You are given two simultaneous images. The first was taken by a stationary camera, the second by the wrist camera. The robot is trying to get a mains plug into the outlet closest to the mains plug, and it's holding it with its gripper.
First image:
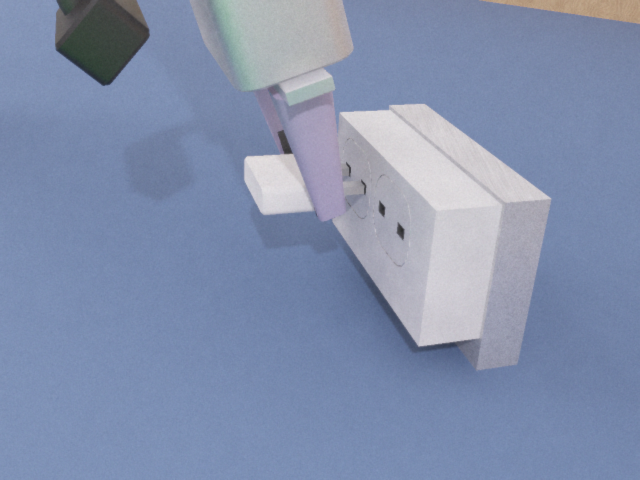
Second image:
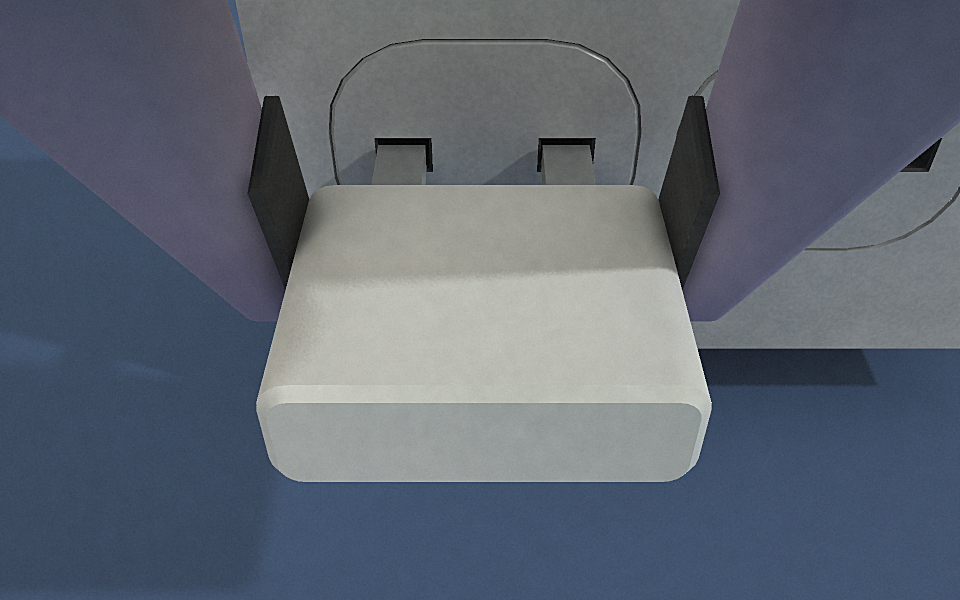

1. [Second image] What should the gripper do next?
It's lined up and straight, so slide it straight in.
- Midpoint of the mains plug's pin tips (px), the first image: (355, 178)
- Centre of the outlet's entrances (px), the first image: (355, 178)
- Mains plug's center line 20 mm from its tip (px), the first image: (314, 180)
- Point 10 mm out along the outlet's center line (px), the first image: (335, 179)
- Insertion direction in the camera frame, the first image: [0.96, -0.09, 0.27]
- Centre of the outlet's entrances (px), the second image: (485, 155)
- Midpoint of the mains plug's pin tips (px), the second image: (483, 155)
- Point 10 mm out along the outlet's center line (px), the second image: (485, 197)
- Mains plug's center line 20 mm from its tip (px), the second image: (483, 247)
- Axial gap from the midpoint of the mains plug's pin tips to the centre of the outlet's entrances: 0.1 mm
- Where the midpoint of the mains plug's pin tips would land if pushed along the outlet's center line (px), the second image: (483, 155)
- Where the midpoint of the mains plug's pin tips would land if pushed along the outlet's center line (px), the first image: (355, 178)
